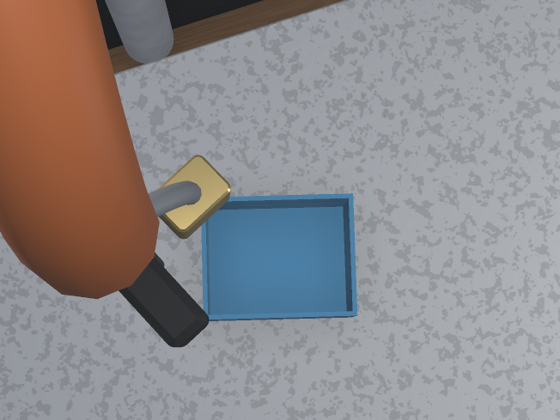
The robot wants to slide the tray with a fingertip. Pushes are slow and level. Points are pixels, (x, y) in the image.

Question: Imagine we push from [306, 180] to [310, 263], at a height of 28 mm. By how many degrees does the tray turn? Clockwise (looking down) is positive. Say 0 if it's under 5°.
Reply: 34
